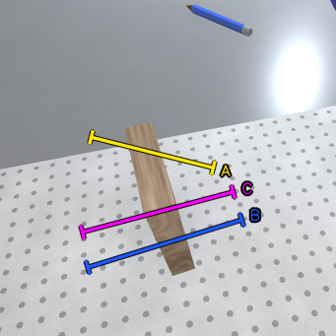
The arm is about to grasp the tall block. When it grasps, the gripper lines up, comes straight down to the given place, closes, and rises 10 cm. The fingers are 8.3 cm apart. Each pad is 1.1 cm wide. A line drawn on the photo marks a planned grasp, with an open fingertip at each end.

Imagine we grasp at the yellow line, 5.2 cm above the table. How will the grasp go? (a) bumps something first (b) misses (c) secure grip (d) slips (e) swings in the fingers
d
